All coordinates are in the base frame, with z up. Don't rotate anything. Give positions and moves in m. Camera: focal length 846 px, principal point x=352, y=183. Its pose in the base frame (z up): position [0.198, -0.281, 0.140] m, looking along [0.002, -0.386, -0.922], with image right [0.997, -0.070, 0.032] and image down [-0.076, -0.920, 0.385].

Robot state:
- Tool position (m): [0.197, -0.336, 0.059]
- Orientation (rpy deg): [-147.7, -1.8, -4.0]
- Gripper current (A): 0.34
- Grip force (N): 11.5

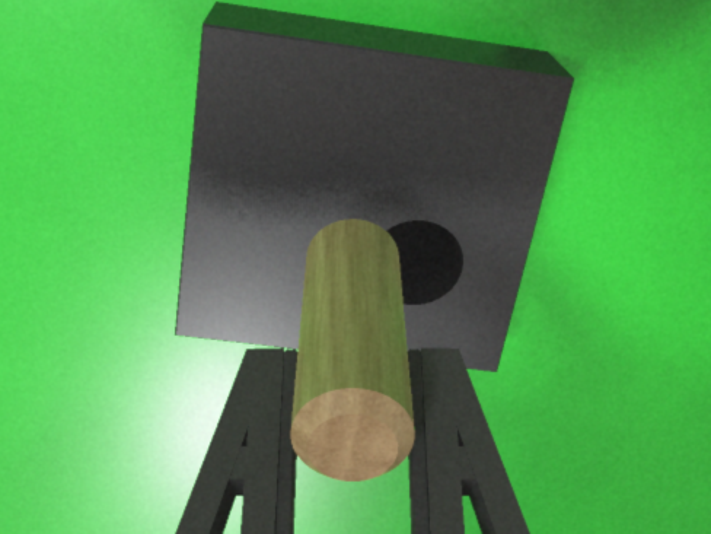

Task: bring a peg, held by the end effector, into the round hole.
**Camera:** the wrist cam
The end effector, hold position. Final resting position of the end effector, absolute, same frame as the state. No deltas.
[0.197, -0.336, 0.059]
